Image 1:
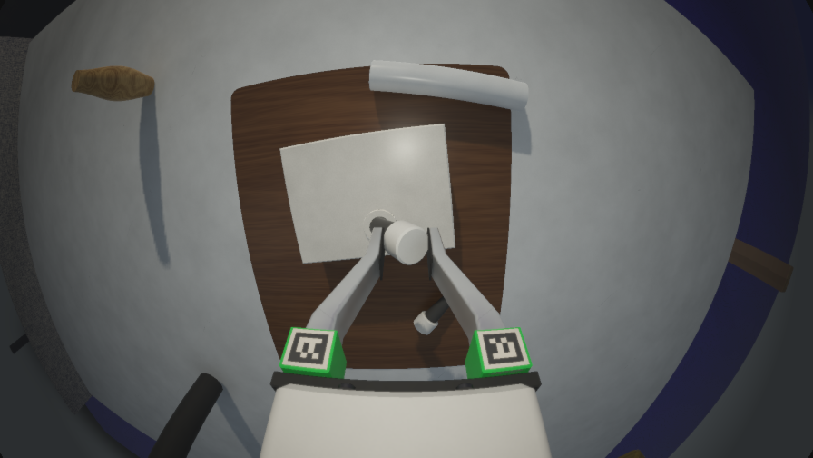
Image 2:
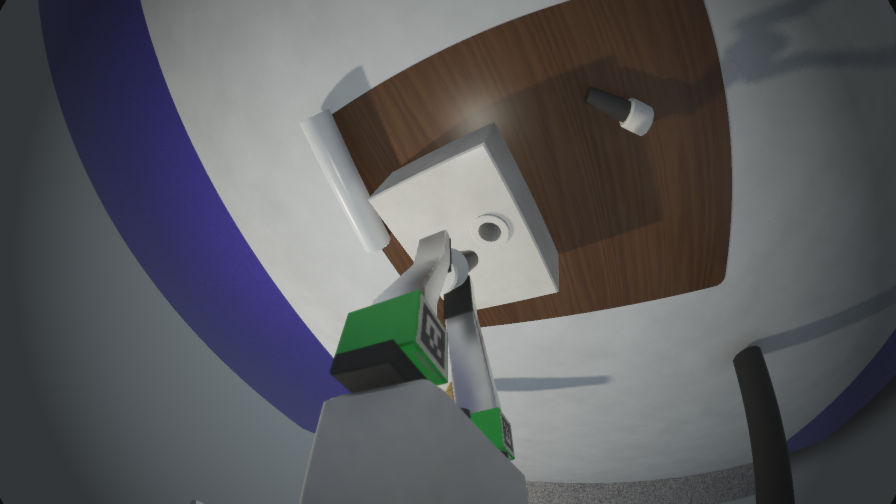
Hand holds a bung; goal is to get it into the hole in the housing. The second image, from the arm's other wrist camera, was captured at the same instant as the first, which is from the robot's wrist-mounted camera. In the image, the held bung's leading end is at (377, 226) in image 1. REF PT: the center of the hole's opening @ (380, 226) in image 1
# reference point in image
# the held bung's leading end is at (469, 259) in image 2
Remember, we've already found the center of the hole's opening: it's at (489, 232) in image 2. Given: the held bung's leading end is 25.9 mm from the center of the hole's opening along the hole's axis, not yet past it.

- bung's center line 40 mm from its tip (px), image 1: (412, 245)
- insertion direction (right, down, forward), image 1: [0.00, -0.30, 0.96]
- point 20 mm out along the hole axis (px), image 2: (484, 252)
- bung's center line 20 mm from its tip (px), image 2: (455, 265)
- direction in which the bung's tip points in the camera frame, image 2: [0.43, -0.14, 0.89]
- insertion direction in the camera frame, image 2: [0.26, -0.63, 0.74]
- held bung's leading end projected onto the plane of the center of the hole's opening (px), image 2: (477, 233)
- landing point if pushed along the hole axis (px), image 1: (380, 216)
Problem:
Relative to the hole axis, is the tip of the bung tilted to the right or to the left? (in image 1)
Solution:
left
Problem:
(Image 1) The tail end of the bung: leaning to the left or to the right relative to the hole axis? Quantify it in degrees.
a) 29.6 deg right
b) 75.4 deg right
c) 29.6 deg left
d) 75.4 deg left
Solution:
a
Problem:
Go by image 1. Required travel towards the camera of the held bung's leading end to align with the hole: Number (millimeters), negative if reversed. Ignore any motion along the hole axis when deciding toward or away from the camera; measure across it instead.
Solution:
-8
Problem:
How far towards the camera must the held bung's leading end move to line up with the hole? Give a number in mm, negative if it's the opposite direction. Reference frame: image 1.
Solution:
-8
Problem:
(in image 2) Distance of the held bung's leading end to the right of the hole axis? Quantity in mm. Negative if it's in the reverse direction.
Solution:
-7
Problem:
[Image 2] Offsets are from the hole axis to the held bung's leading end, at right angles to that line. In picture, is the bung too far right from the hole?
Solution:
No
